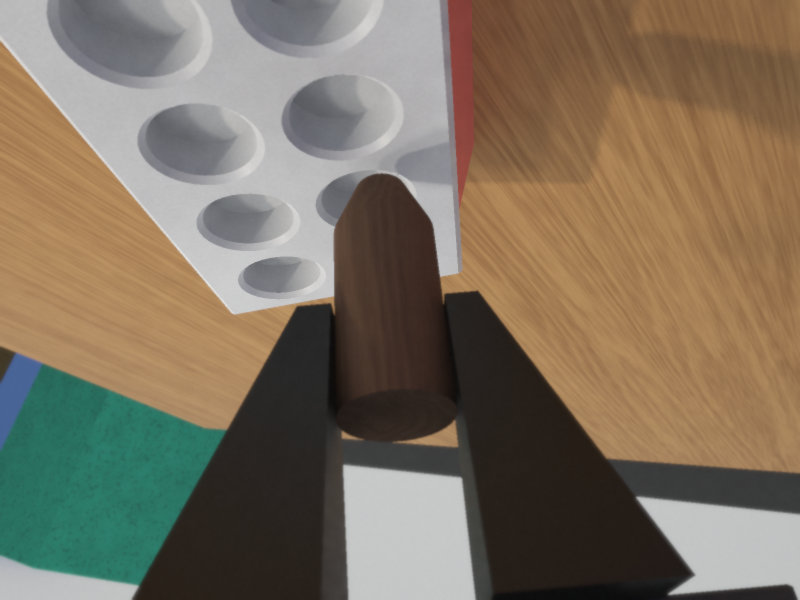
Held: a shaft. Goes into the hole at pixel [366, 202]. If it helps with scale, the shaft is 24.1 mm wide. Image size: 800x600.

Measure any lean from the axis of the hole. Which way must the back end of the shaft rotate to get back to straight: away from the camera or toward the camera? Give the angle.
Away from the camera, 9°
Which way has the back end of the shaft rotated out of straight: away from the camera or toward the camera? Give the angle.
Toward the camera, 9°
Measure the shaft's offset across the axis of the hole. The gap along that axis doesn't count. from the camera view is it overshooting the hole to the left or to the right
to the right
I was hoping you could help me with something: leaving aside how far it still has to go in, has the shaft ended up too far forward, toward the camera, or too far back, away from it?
forward
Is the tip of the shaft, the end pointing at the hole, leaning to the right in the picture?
Yes
